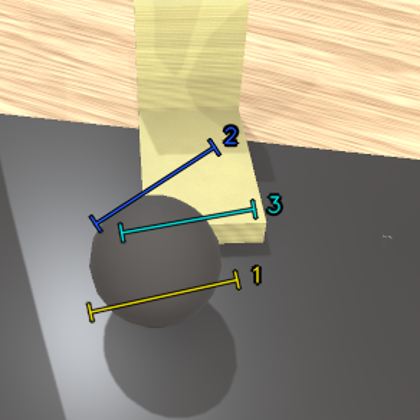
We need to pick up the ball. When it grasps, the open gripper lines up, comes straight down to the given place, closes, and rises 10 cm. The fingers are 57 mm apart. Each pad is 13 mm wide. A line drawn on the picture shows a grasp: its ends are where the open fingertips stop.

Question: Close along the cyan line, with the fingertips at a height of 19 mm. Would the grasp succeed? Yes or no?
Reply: No
